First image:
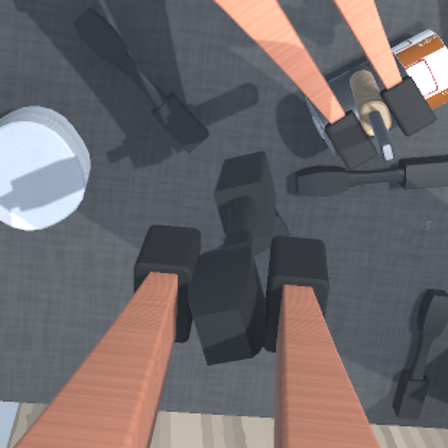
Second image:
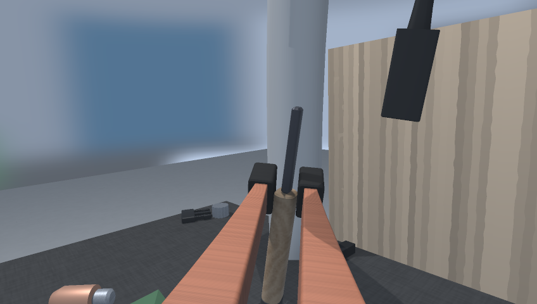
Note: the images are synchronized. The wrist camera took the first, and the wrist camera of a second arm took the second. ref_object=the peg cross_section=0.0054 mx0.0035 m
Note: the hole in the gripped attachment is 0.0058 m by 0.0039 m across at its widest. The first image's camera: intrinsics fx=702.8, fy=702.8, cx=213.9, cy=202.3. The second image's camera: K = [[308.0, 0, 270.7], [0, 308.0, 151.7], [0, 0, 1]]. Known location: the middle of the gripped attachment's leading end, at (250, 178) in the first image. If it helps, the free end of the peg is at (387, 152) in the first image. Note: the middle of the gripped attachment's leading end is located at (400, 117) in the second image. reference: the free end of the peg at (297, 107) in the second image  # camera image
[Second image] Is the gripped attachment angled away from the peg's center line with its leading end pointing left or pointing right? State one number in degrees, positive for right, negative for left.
1
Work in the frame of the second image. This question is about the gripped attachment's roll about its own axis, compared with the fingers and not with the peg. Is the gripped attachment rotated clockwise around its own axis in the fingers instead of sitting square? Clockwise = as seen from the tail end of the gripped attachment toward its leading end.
no
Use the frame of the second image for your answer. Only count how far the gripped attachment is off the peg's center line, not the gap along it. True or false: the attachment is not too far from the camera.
True
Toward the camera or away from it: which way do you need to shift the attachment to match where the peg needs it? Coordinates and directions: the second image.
Away
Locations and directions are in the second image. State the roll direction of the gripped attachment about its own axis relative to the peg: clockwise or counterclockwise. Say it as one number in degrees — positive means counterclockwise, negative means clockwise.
-3
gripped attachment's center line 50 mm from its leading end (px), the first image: (235, 262)
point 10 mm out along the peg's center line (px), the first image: (392, 165)
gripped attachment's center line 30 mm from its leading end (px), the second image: (422, 12)
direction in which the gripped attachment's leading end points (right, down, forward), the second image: [-0.09, 0.96, 0.28]
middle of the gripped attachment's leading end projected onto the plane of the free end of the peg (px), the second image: (398, 124)
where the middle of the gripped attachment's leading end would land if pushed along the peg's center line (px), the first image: (250, 175)
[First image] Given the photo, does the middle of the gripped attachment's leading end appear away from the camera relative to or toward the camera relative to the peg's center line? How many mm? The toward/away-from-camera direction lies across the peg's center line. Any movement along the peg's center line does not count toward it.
away, 3.8 mm
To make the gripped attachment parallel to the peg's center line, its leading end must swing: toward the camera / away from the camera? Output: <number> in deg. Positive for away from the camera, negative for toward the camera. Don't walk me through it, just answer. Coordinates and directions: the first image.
-1
